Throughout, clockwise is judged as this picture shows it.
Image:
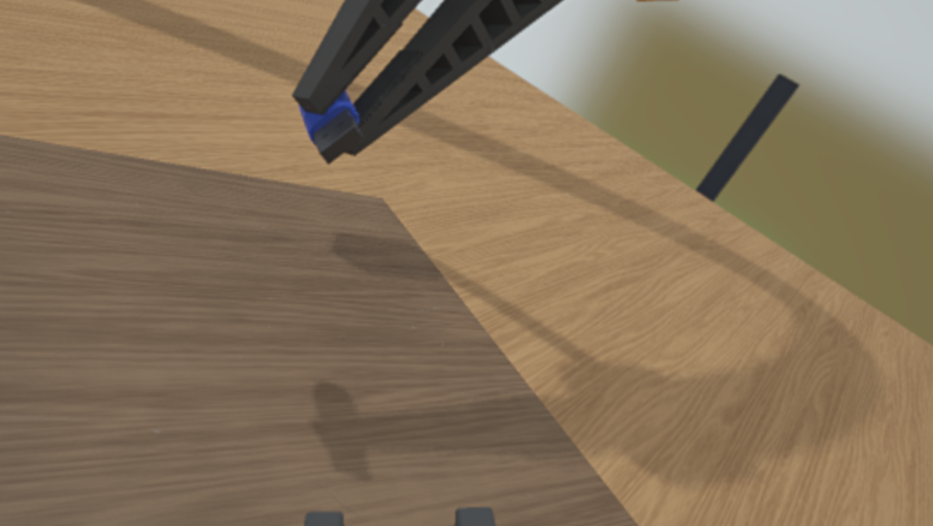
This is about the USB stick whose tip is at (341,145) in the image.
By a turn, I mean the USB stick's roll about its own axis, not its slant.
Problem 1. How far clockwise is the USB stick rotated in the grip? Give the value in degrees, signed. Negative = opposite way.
+1
